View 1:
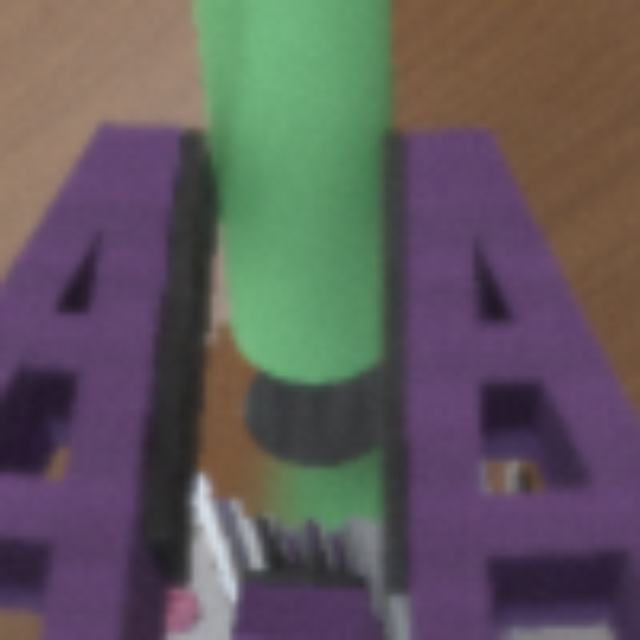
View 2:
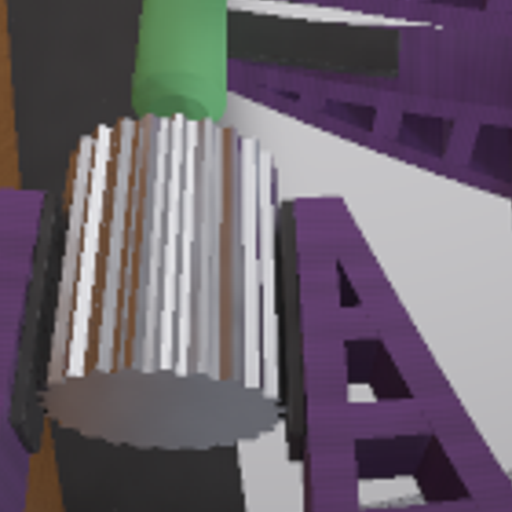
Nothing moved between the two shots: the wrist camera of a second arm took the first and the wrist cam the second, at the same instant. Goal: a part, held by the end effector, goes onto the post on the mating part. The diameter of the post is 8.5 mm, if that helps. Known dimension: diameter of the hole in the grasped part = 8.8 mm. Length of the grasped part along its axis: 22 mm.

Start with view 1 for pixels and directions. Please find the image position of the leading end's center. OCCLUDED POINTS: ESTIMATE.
(321, 405)
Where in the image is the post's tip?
(315, 336)
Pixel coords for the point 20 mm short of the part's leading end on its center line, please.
(357, 565)
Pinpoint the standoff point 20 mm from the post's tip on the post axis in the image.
(330, 513)
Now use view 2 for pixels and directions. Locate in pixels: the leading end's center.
(173, 175)
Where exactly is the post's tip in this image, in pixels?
(177, 115)
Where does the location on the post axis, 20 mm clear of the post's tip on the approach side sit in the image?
(166, 301)
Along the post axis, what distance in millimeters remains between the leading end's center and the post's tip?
7 mm
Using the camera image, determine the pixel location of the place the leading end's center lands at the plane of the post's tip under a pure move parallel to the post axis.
(177, 115)
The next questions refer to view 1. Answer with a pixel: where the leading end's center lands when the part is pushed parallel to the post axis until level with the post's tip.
(316, 335)
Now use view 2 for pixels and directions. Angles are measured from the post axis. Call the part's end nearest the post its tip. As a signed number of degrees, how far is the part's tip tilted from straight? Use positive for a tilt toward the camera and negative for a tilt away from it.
+4°
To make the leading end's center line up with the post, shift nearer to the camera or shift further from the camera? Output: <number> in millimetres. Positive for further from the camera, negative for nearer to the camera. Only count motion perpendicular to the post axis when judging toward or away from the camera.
0
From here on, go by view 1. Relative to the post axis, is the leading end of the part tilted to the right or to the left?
left
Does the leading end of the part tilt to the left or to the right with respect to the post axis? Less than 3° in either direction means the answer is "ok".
left
